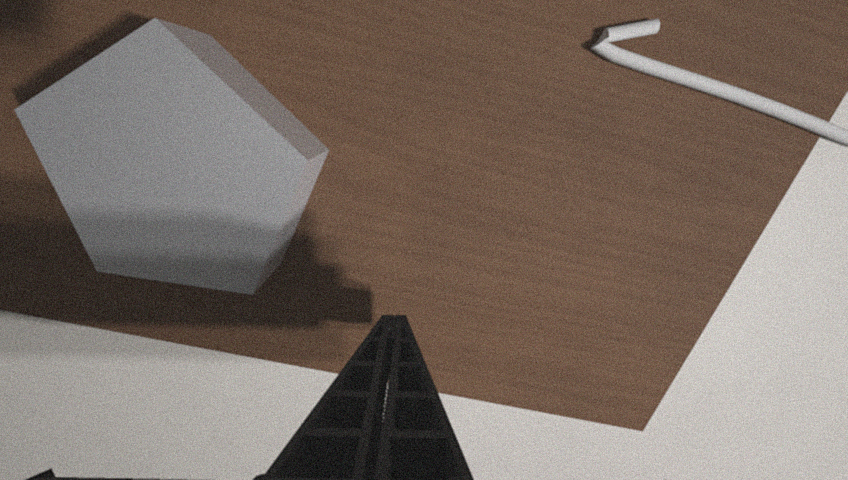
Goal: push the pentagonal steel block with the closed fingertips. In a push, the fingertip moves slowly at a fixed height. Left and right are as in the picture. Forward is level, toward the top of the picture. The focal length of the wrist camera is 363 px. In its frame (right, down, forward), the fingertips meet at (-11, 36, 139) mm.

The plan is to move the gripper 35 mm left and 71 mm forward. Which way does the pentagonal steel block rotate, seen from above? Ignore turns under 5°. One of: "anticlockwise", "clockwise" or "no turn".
anticlockwise

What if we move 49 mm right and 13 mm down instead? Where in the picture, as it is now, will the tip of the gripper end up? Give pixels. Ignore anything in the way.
(513, 316)

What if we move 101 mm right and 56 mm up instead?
(803, 477)

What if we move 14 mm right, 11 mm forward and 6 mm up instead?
(431, 318)

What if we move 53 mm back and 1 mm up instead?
(397, 439)
